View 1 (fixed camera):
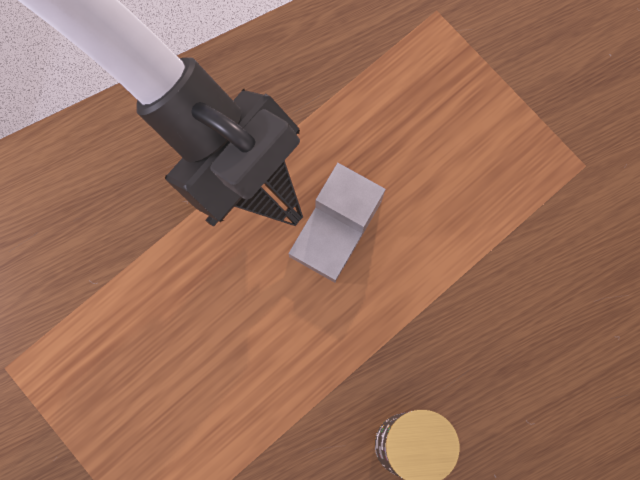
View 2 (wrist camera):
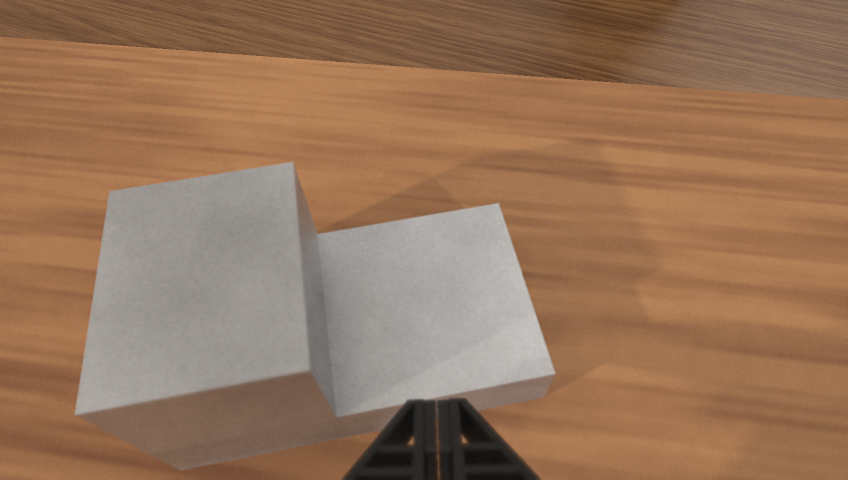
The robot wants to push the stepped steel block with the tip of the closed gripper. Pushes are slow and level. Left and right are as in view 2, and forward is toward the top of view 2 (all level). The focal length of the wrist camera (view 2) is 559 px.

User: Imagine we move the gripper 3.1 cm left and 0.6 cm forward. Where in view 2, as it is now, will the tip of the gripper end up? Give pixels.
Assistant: (281, 386)

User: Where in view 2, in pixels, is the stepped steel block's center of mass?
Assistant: (300, 318)

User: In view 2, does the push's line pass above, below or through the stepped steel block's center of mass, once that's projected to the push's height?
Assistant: Below it

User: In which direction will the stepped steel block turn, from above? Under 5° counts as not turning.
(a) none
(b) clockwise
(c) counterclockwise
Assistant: b
